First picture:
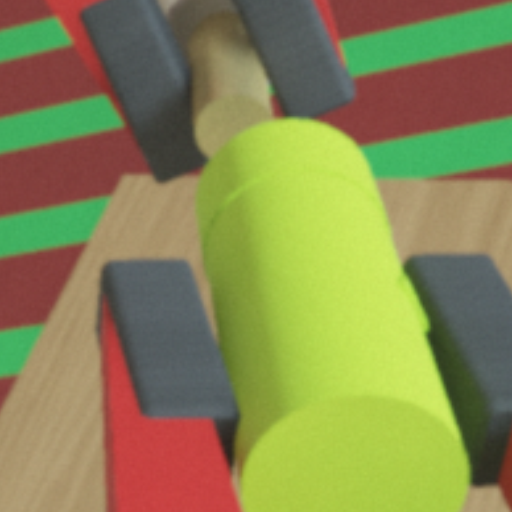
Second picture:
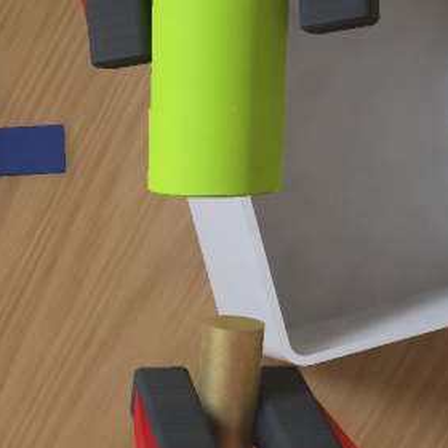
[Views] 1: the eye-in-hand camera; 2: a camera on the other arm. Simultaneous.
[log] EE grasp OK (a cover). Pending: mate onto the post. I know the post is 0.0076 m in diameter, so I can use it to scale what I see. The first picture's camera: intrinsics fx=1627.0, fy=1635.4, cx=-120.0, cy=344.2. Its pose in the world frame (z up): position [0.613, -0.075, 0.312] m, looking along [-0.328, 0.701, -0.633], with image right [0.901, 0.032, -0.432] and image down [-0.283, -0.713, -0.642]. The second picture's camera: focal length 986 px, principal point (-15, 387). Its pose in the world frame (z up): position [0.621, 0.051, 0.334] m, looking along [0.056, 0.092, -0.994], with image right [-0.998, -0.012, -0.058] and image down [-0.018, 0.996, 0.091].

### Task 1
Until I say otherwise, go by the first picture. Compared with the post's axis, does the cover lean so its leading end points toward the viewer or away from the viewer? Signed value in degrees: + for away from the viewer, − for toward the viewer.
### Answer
0
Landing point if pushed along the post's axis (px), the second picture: (204, 322)
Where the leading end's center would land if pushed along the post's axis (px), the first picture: (270, 118)
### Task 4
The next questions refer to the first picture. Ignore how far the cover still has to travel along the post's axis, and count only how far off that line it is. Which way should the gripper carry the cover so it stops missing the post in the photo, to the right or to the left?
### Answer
It should carry it to the left.
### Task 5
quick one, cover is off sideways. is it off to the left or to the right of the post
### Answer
to the right
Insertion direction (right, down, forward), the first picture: [0.13, -0.55, 0.83]
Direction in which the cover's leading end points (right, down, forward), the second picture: [0.04, 0.95, 0.31]
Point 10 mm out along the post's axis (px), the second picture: (240, 243)
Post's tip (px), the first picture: (234, 130)
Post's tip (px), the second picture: (233, 322)
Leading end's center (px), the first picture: (282, 198)
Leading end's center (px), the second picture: (213, 189)
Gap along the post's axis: 16.5 mm
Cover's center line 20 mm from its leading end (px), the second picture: (219, 12)
